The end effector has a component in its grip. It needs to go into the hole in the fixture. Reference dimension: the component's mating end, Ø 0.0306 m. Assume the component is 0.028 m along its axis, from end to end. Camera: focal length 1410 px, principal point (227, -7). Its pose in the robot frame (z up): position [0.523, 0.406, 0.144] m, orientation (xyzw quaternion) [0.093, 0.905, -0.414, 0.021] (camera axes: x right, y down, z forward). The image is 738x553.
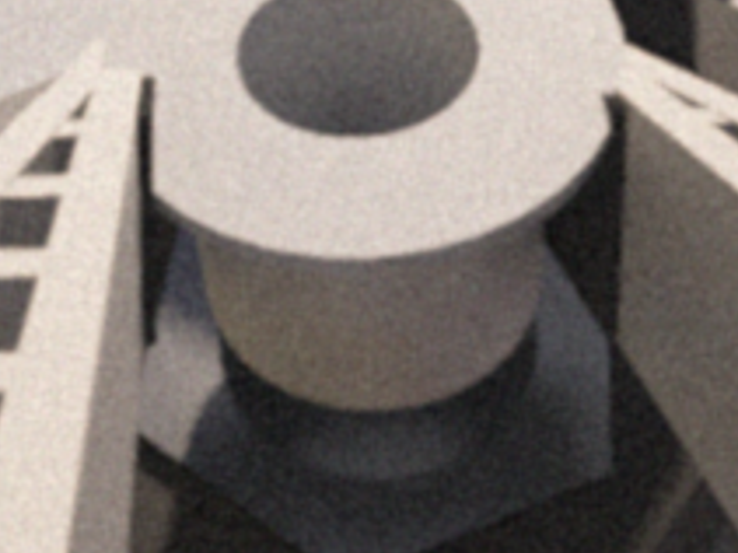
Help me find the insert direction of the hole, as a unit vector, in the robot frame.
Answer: [0.00, 0.00, -1.00]

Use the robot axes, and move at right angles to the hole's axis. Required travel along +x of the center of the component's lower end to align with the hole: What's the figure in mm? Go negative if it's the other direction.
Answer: 0.1

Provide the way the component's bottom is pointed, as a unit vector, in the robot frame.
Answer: [0.00, 0.00, -1.00]

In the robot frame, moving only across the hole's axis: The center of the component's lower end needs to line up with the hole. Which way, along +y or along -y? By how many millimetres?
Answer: 0.0 mm

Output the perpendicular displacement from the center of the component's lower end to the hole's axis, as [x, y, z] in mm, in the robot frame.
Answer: [0.1, 0.0, 0.0]
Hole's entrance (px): (375, 331)
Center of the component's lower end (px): (371, 263)
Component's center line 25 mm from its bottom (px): (358, 71)
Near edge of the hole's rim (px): (386, 477)
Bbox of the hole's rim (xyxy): [218, 207, 536, 477]
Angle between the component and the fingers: 60°
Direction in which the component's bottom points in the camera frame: [0.11, 0.74, 0.66]
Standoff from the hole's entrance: 10.7 mm
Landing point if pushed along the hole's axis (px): (376, 331)
